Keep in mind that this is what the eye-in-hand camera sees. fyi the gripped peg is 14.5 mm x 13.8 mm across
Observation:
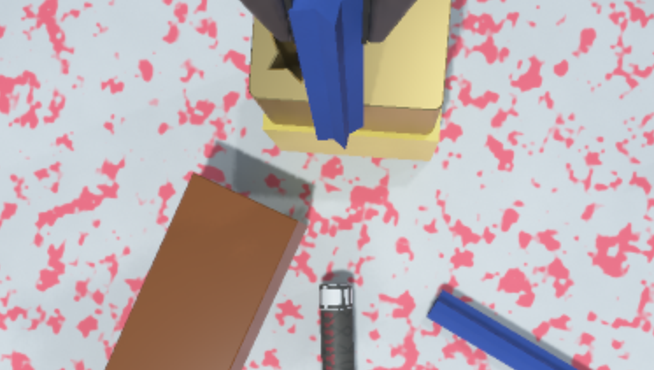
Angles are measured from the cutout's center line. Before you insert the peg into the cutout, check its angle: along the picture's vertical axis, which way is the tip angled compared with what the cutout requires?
Down
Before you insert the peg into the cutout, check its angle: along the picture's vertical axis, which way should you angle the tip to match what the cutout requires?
Up
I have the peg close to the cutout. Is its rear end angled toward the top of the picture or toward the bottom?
Top
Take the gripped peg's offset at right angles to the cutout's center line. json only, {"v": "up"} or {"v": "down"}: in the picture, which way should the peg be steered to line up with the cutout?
{"v": "up"}
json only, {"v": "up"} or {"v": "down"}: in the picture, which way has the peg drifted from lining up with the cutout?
{"v": "down"}
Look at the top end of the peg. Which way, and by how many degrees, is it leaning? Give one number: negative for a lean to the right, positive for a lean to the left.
-1.6°
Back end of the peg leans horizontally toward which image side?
Right
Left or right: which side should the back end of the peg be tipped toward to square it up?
Left
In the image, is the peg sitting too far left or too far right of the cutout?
Right
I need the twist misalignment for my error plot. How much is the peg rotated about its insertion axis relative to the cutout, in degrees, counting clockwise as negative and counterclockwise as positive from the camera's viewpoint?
3.6°
